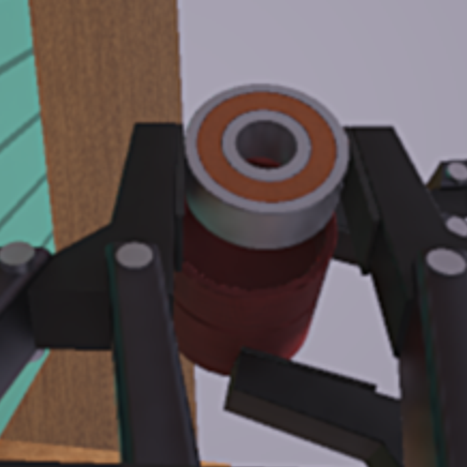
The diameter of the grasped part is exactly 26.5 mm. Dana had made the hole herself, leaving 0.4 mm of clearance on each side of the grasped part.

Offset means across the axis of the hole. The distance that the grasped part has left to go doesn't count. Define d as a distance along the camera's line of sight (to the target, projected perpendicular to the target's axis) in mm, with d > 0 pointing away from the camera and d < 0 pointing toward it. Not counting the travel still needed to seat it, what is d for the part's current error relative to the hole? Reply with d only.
3.1

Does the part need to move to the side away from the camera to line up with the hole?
No

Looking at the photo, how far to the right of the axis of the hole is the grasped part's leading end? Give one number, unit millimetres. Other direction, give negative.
1.1

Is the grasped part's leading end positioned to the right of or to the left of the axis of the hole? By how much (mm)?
right, 1.1 mm

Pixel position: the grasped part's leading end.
(260, 181)

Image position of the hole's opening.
(247, 220)

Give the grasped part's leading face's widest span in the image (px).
156 px

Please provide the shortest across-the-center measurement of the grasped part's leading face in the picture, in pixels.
126 px

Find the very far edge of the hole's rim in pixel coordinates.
(256, 160)

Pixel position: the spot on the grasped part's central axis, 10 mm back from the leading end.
(266, 145)

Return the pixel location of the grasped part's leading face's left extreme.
(184, 169)

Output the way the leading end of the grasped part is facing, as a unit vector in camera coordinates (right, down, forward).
[0.02, 0.59, 0.81]

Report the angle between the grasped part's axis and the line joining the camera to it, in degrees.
35.0°

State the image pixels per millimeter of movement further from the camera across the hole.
4.7

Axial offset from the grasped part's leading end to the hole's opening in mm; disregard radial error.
7.8 mm

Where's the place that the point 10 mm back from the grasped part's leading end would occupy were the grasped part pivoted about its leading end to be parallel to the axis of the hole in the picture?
(265, 143)

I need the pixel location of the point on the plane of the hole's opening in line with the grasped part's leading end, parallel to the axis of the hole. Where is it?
(256, 207)

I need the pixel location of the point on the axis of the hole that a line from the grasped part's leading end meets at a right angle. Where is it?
(251, 194)

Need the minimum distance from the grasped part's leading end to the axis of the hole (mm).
3.3 mm
